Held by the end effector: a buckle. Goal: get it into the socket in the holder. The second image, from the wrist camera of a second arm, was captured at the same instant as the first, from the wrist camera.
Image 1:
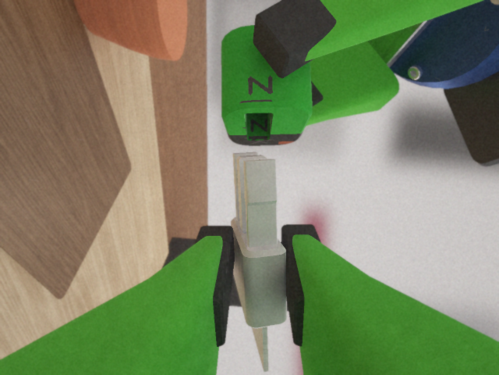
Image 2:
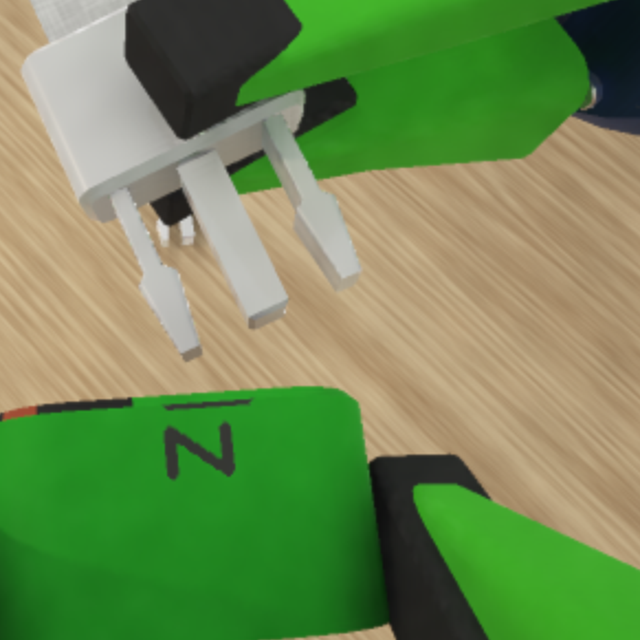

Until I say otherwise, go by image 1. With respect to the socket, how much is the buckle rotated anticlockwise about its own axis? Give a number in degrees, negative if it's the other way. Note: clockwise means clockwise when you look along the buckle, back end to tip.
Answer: -11.4

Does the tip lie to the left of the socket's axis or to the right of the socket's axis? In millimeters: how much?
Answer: 1.9 mm left

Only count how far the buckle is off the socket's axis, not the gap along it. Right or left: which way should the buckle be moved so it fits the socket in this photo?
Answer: right

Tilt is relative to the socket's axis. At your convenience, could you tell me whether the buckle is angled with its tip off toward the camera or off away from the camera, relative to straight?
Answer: Toward

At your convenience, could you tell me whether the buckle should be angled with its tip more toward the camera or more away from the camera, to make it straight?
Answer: Away

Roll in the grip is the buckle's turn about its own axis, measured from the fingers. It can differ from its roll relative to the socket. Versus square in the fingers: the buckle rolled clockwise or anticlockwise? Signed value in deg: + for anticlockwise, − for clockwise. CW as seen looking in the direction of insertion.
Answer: -11.6

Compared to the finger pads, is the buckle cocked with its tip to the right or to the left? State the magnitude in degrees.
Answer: 1.0 degrees left

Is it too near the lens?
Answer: Yes

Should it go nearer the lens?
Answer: No
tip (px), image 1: (251, 156)
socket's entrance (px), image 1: (258, 128)
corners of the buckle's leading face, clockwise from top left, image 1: (232, 153), (256, 151), (276, 159), (244, 161)
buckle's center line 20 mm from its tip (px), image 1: (254, 236)
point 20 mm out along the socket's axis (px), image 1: (259, 201)
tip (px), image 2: (270, 318)
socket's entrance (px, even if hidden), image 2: (183, 418)
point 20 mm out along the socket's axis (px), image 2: (166, 225)
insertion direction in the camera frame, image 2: [0.08, 0.97, -0.24]
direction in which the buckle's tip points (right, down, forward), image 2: [0.40, 0.90, -0.19]
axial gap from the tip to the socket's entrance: 10.0 mm
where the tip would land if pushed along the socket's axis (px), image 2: (281, 414)
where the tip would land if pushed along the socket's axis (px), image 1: (250, 115)
